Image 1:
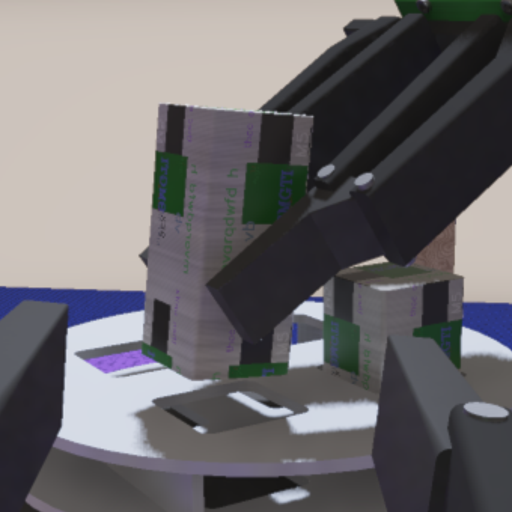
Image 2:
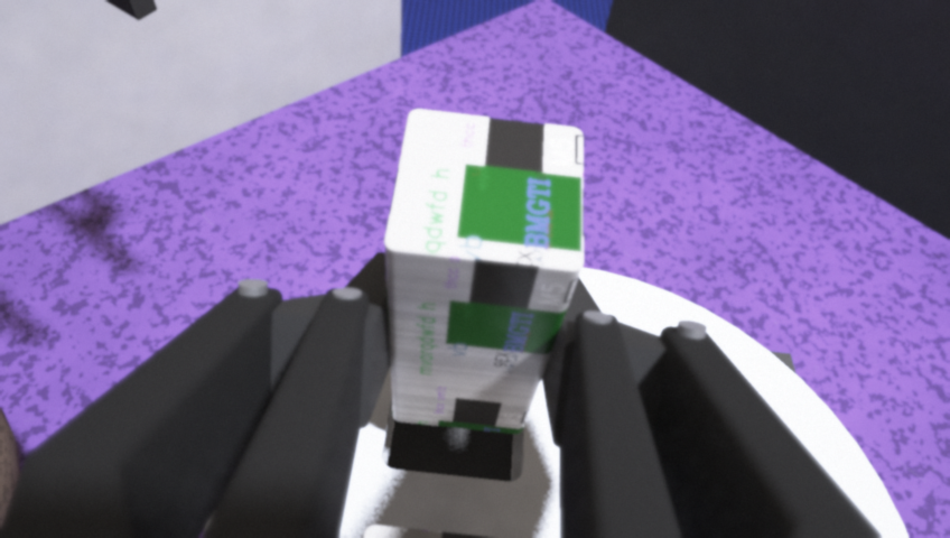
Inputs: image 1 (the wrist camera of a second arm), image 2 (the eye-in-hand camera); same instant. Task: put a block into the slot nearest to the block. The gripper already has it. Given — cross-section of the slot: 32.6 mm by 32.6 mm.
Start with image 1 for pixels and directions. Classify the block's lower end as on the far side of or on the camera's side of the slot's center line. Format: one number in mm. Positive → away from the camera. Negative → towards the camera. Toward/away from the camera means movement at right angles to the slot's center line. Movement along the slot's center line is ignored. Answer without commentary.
-2
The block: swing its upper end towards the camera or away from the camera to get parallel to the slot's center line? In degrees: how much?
Towards, 3.2°
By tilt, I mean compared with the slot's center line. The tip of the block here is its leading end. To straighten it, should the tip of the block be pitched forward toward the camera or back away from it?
The tip should be pitched back away from the camera.
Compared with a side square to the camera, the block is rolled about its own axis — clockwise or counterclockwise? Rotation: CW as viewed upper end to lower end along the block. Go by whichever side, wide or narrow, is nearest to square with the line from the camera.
Counterclockwise
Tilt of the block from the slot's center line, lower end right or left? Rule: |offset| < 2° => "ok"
Left
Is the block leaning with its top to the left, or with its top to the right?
Top to the right
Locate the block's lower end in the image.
(213, 363)
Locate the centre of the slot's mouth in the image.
(229, 405)
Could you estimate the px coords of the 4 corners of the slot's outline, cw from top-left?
(147, 399), (249, 379), (314, 411), (205, 435)
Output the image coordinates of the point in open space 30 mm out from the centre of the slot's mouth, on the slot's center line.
(226, 296)
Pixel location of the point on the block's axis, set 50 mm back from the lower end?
(229, 171)
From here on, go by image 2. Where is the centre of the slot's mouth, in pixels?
(457, 411)
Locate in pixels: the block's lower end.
(463, 368)
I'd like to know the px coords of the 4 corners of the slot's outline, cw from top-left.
(399, 348), (526, 362), (522, 483), (379, 467)
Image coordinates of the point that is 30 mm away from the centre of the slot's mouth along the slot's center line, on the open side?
(467, 340)
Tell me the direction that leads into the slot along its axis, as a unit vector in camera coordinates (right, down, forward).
[-0.09, 0.65, 0.76]
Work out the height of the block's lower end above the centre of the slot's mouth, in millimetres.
12 mm
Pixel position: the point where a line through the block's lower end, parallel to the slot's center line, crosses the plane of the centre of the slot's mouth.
(459, 395)
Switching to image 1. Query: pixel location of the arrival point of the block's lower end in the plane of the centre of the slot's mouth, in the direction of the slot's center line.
(214, 408)
